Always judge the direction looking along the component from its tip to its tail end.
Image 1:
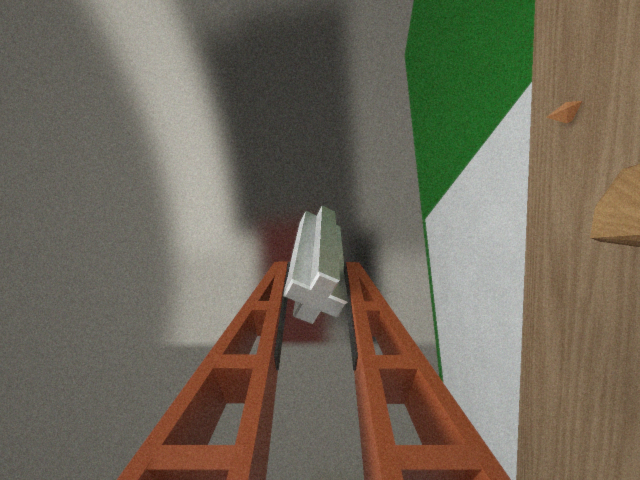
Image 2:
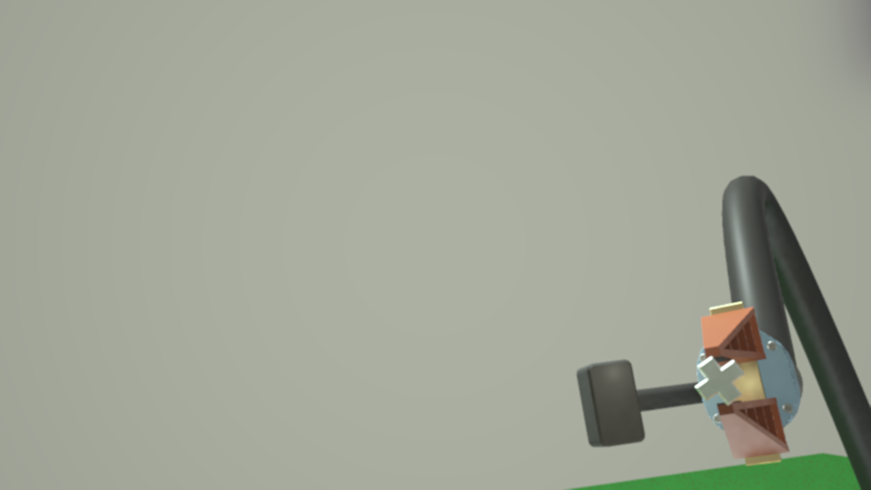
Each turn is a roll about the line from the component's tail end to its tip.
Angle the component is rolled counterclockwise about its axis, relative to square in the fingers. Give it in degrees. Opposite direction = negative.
25.4
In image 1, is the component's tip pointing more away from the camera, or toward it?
away
